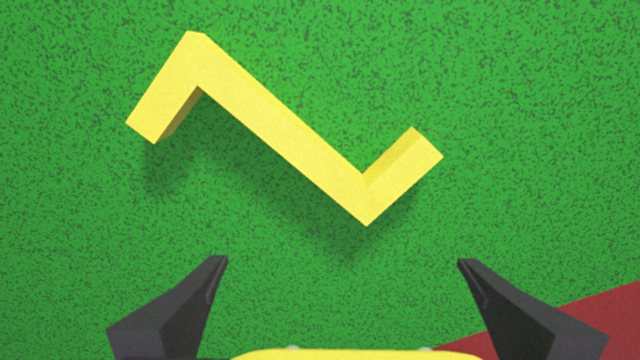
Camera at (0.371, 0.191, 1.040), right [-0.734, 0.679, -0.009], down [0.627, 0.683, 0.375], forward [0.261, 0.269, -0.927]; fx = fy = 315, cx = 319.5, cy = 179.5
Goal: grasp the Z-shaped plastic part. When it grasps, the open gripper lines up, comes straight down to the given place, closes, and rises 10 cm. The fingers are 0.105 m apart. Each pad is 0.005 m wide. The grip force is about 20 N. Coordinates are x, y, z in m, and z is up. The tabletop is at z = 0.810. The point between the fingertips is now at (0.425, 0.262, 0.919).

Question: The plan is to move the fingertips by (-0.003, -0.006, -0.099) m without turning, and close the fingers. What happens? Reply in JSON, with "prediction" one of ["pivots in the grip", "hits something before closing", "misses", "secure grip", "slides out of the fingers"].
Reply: {"prediction": "hits something before closing"}

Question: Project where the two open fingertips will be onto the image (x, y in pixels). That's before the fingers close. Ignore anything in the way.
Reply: (262, 170) and (403, 172)

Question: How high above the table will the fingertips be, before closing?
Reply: 0.010 m

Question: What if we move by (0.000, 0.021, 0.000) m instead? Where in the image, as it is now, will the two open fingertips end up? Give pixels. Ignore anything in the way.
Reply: (261, 285) and (481, 288)

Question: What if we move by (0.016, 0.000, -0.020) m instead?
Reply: (219, 251) and (416, 254)
